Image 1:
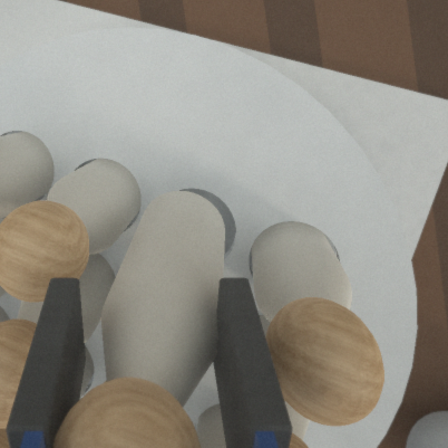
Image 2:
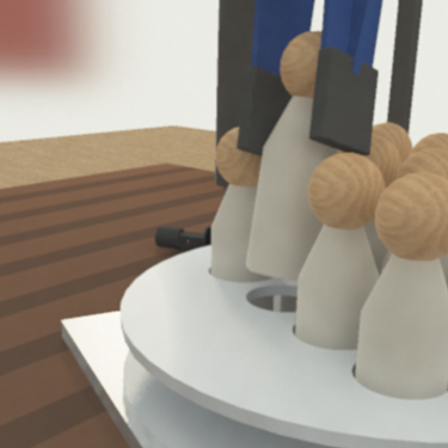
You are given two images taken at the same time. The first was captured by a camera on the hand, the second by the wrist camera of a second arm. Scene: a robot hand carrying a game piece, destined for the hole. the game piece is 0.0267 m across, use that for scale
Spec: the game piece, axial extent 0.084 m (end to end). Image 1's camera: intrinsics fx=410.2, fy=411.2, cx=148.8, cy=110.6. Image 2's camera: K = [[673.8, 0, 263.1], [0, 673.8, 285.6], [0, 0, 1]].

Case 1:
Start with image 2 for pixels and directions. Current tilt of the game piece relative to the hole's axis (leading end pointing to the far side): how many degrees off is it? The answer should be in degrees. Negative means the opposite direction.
-8
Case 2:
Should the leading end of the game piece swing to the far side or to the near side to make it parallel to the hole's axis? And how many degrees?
8° to the far side
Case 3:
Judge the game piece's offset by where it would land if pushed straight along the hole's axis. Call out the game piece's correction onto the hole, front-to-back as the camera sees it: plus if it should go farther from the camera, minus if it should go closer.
+4.6 mm
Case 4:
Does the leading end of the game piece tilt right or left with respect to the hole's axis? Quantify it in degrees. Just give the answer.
6° left
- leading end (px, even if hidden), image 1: (182, 228)
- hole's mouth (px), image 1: (193, 229)
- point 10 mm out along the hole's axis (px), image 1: (190, 240)
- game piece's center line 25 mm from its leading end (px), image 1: (171, 278)
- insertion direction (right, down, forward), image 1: [0.21, -0.07, 0.97]
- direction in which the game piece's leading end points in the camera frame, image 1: [0.20, -0.24, 0.95]
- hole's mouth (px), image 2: (284, 298)
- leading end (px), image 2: (281, 272)
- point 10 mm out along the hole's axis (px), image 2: (285, 272)
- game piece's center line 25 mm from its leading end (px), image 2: (293, 204)
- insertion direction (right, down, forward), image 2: [-0.04, 0.94, 0.34]
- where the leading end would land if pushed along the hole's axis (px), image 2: (280, 302)
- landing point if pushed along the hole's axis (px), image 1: (187, 217)
